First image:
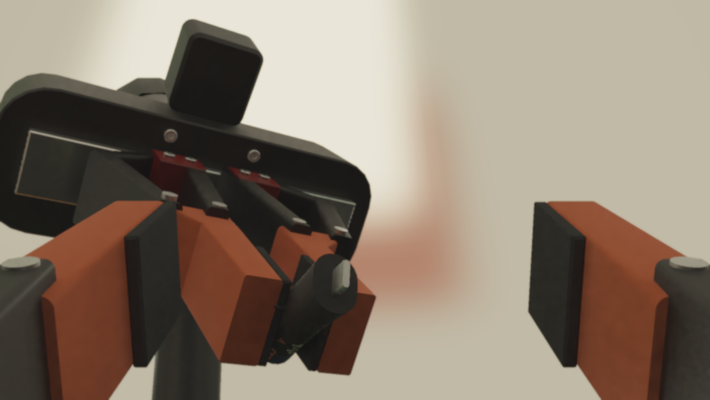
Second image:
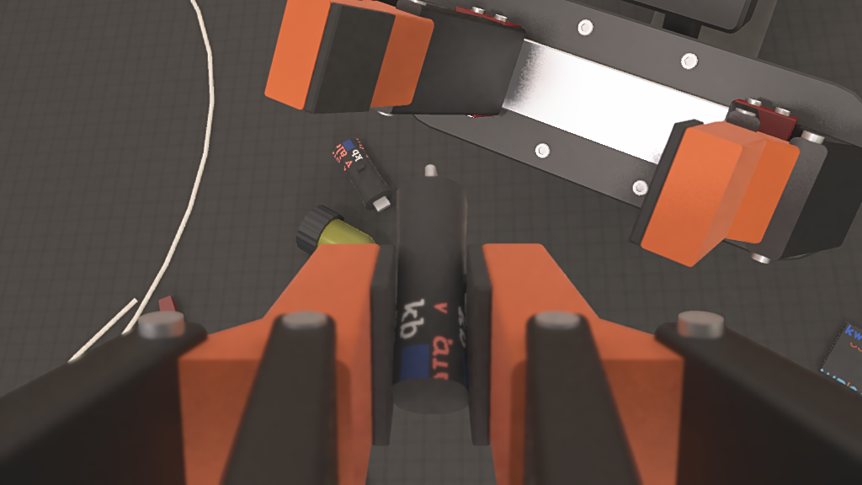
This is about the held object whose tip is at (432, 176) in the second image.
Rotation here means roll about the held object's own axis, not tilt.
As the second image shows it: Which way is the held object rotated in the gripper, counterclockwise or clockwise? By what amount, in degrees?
Counterclockwise, 8°
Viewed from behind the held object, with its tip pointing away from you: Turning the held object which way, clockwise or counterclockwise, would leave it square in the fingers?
Clockwise
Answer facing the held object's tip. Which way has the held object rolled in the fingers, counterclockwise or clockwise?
Clockwise
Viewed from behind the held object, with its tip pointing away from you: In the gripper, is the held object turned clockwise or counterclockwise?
Counterclockwise
